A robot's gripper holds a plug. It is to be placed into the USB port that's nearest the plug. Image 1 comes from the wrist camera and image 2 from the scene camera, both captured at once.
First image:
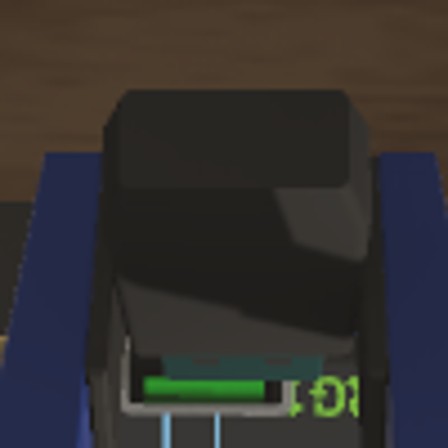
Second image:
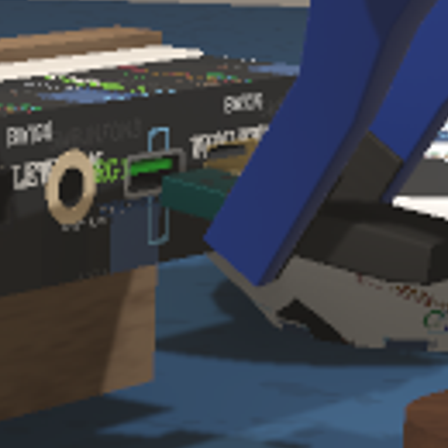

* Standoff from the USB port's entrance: 7.4 mm
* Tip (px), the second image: (183,186)
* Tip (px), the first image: (243,351)
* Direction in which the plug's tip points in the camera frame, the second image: [-0.89, -0.22, 0.41]
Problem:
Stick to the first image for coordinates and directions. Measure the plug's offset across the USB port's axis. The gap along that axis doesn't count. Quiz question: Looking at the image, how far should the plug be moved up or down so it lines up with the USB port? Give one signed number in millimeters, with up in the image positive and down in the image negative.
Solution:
-0.8 mm
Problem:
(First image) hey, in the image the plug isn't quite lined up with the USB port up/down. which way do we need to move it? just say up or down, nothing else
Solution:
down
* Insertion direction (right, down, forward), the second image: [-0.87, -0.12, 0.48]
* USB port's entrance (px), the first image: (205,374)
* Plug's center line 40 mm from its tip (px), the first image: (235,171)
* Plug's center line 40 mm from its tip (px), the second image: (418,250)
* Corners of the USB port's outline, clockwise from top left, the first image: (128,343), (283,345), (283,406), (127,404)
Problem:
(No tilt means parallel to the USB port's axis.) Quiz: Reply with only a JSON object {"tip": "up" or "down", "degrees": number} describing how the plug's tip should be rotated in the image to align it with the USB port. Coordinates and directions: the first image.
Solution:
{"tip": "up", "degrees": 7}
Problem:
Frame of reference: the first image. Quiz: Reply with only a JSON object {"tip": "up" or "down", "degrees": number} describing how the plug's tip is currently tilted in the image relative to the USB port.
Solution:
{"tip": "down", "degrees": 7}
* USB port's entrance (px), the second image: (154,173)
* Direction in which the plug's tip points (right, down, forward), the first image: [0.00, 0.34, 0.94]
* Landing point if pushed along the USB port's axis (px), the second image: (143,180)
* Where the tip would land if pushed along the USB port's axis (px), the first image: (238,365)
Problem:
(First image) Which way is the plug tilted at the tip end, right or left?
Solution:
Right
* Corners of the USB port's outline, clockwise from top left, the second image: (128,161), (180,152), (179,184), (127,193)
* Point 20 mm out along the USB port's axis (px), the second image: (264,188)
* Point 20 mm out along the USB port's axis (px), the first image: (215,336)
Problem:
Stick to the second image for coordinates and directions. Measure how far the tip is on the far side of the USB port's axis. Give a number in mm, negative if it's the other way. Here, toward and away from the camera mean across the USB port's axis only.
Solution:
-2.4
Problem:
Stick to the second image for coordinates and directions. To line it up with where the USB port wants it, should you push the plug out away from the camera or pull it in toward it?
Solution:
Push out
